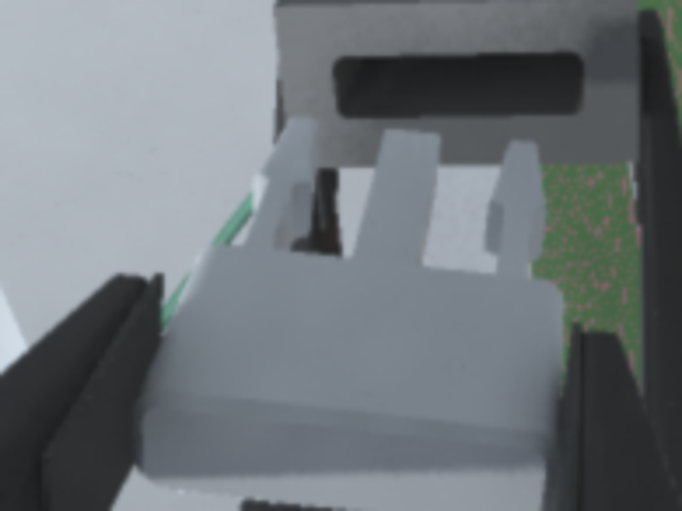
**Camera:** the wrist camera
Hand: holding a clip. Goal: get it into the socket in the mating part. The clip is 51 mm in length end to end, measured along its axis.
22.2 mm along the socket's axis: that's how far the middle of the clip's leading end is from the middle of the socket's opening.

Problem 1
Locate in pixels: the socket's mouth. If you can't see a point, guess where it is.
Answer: (458, 85)
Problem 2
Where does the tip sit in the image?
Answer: (411, 158)
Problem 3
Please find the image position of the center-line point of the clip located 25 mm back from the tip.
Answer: (382, 287)
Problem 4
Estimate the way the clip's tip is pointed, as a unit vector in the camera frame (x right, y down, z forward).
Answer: [0.07, -0.49, 0.87]
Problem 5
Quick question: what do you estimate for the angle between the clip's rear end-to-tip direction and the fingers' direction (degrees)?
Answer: 6.6
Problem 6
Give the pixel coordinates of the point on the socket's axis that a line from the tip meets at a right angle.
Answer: (440, 158)
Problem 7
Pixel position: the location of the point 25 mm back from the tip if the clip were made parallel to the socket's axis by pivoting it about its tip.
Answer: (380, 265)
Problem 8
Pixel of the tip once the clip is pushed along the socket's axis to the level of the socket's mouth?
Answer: (432, 86)
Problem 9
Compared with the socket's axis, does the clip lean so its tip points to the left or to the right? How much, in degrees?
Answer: 1.6 degrees left
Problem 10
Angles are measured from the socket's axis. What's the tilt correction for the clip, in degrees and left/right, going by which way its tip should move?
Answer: 1.6° right
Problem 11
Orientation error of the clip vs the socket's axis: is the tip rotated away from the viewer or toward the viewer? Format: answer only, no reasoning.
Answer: toward
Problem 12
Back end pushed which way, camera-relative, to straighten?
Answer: Toward the camera.
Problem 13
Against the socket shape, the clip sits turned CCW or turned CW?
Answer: CW
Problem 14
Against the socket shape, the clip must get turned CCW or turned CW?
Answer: CCW
